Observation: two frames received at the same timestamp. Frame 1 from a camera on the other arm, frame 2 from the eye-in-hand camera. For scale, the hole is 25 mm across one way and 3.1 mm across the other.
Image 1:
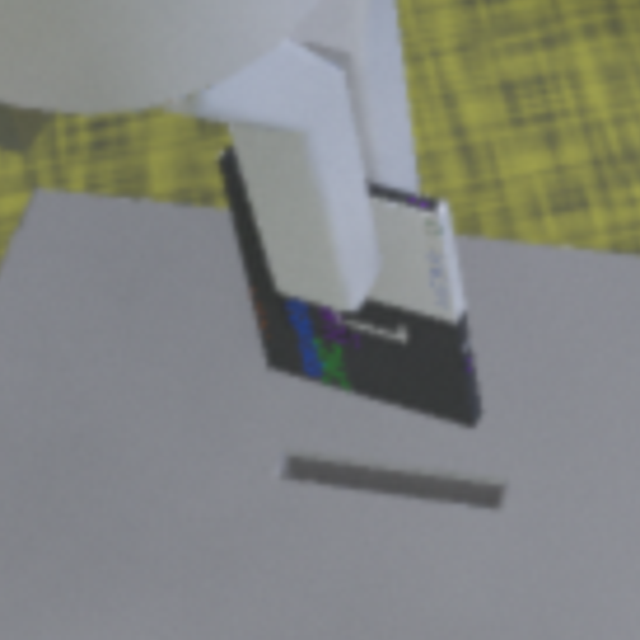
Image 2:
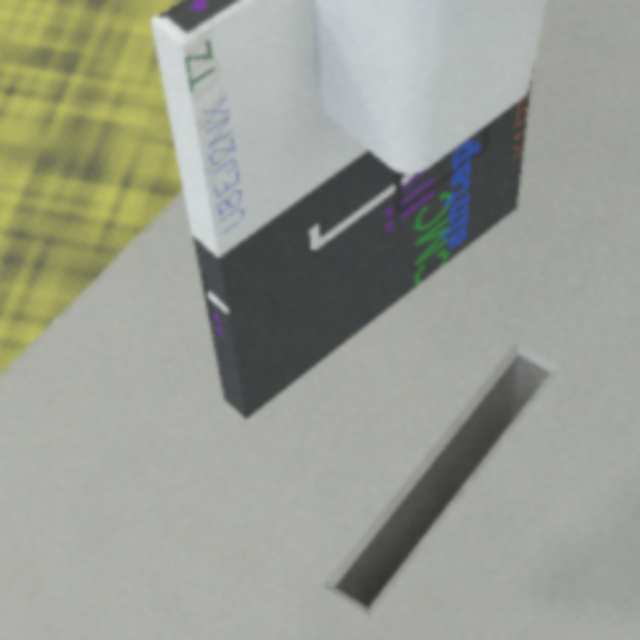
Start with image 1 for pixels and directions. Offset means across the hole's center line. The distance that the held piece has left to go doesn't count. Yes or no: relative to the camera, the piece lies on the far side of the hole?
No
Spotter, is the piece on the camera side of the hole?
Yes
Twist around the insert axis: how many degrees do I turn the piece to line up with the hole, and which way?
11°, counterclockwise
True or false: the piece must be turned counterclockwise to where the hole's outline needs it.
True
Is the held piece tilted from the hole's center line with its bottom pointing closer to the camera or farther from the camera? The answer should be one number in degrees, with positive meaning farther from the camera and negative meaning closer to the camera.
0
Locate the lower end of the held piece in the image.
(373, 392)
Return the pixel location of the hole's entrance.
(390, 478)
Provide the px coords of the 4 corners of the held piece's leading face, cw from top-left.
(276, 354), (483, 415), (475, 431), (267, 369)
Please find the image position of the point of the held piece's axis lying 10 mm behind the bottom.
(360, 328)
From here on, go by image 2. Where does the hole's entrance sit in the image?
(447, 471)
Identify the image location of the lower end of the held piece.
(377, 301)
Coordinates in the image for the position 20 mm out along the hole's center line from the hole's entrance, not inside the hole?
(454, 328)
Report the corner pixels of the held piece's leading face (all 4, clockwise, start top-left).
(224, 400), (494, 192), (517, 210), (246, 421)
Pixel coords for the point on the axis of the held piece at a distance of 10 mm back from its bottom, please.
(375, 203)
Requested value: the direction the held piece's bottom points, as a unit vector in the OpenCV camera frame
[-0.04, 0.51, 0.86]
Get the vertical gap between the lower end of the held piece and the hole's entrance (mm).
21 mm
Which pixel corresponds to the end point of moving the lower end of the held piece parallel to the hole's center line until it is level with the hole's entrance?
(381, 457)
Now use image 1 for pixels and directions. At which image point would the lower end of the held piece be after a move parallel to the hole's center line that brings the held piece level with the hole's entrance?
(396, 517)
